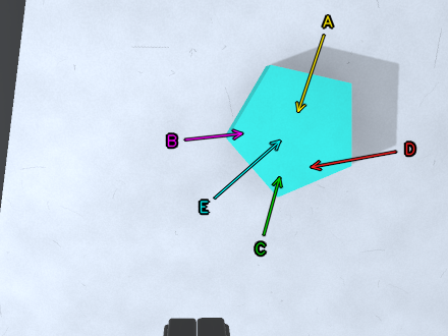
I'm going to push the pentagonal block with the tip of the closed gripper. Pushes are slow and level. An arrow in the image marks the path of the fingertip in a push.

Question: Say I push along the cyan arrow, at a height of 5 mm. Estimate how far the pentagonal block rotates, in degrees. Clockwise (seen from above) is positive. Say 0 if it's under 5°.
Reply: 0
